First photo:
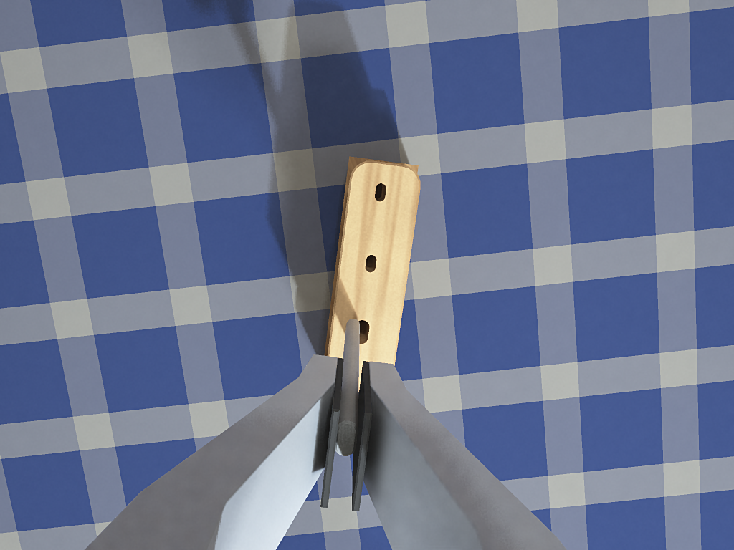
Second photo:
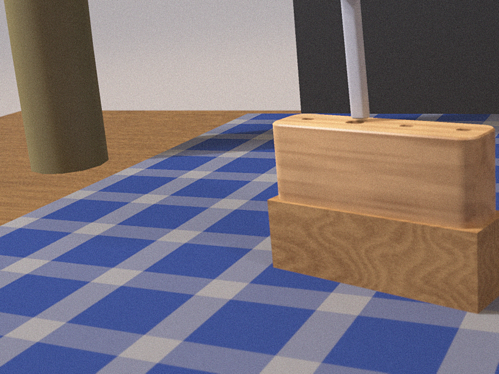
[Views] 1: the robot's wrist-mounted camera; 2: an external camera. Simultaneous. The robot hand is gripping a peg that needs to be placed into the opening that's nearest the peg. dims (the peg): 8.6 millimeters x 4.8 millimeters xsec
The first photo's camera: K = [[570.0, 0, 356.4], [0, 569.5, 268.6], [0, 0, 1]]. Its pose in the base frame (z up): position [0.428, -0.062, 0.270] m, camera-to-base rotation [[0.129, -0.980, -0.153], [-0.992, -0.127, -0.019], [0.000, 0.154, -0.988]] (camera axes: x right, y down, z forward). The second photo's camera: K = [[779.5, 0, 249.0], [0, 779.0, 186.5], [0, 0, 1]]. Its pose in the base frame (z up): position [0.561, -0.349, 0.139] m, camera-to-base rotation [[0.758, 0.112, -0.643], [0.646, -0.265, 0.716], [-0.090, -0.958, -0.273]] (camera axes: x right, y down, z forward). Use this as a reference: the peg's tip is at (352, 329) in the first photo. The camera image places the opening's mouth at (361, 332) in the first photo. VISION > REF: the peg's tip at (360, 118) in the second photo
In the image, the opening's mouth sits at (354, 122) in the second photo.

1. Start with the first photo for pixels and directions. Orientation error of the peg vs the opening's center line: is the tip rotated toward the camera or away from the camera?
Toward
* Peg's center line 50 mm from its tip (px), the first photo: (349, 384)
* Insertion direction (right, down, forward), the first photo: [0.00, -0.15, 0.99]
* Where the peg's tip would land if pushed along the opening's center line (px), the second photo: (360, 120)
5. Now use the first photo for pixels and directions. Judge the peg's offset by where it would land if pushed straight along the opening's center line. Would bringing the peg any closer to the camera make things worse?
Yes
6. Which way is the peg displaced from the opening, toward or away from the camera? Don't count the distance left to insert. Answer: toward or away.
toward
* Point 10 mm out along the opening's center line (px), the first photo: (361, 339)
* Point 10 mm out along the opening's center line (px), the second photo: (353, 99)
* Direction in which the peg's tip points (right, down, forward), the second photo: [0.12, 0.96, 0.24]
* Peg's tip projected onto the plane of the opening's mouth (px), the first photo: (352, 328)
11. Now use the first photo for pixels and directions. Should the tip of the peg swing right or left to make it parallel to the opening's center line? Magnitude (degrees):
Left, 1°
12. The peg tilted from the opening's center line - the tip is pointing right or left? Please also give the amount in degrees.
Right, 1°
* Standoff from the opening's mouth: 1.2 mm
